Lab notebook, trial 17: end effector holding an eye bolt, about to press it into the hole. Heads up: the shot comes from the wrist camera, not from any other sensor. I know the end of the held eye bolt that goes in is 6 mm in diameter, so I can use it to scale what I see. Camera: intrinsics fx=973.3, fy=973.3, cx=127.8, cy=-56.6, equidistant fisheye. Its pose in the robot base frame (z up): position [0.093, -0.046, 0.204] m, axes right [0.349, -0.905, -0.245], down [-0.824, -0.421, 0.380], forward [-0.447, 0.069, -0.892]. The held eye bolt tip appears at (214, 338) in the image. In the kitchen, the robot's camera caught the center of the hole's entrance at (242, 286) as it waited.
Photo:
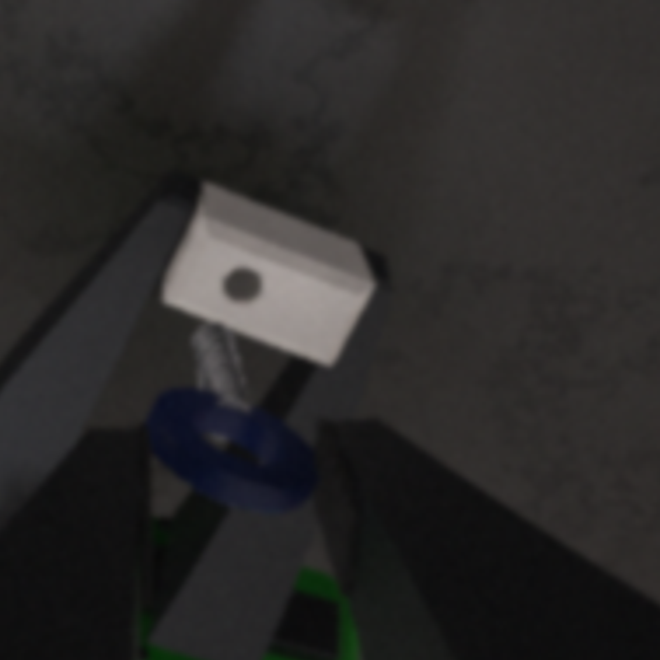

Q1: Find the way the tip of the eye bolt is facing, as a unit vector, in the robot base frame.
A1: [-0.45, 0.05, -0.89]

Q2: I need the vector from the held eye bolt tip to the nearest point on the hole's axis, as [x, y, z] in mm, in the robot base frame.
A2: [4.0, -3.0, -1.7]

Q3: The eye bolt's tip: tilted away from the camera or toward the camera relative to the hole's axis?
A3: away

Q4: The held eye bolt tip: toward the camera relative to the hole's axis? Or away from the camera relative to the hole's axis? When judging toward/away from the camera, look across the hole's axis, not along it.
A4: away

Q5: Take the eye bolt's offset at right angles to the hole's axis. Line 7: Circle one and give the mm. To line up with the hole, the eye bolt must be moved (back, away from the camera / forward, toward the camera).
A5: Forward, toward the camera, 2 mm

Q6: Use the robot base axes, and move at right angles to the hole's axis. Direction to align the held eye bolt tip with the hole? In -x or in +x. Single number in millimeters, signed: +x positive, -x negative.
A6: 4

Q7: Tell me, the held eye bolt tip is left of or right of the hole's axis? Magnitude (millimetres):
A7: left, 5 mm

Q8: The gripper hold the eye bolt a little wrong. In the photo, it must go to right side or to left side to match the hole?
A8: Right side

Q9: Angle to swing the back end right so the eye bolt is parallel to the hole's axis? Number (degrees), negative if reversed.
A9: -4

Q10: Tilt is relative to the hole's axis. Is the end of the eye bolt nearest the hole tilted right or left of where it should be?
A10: left
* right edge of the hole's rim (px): (262, 285)
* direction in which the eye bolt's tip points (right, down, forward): [0.02, 0.01, 1.00]
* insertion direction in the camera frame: [0.09, -0.03, 1.00]
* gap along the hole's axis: 15 mm
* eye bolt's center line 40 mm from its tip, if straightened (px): (211, 484)
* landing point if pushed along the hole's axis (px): (214, 300)
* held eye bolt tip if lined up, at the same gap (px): (245, 322)
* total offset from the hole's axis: 5 mm
